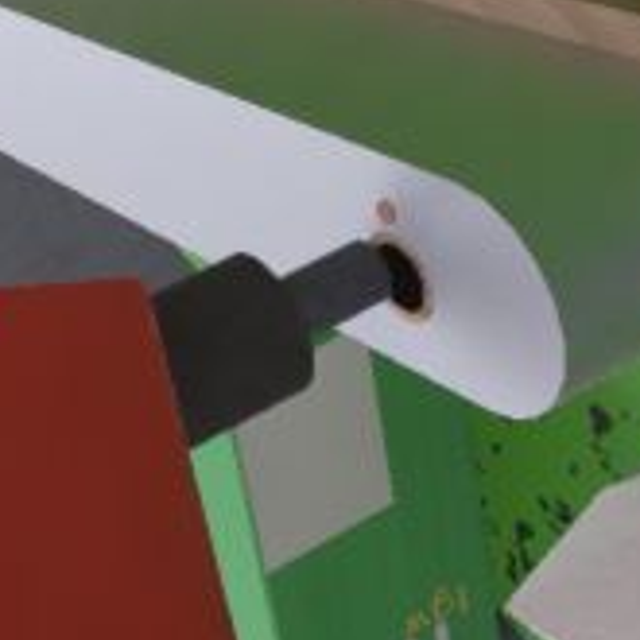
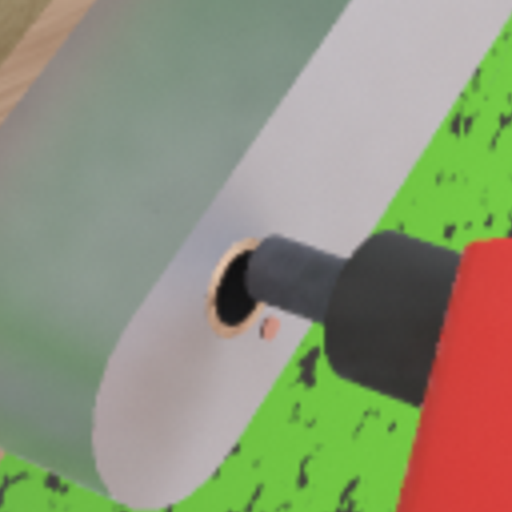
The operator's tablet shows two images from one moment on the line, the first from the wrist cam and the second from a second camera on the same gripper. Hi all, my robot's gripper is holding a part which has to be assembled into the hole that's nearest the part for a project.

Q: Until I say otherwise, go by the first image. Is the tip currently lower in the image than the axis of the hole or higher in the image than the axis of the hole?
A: higher
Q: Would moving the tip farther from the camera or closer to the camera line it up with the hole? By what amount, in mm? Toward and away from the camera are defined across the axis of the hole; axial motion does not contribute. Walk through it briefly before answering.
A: The first image: tip at [378, 266], hole at [399, 277]
The second image: tip at [260, 264], hole at [240, 288]
Let g be the gap along the axis, d the offset away from the first image's camera, and s the offset downward in the first image
s ≈ -1.6 mm
In the first image it looks 1.1 mm out along the axis: 0.87 g + 0.49 d = 1.1
In the second image it looks -2.3 mm across the axis (down is positive): -0.98 d + 0.19 s = -2.3
Solving: g = 0.1 mm, d = 2.0 mm
Final answer: 2.0 mm closer
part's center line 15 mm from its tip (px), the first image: [226, 343]
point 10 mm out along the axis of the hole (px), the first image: [298, 329]
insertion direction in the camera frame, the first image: [0.85, -0.42, 0.34]
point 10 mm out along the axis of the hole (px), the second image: [341, 325]
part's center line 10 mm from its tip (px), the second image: [361, 301]
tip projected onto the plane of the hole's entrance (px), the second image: [258, 264]
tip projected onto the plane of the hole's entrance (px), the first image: [379, 265]
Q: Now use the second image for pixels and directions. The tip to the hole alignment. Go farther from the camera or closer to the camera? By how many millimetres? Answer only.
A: 1.2 mm closer
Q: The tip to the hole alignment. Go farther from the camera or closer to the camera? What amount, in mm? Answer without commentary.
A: 1.2 mm closer
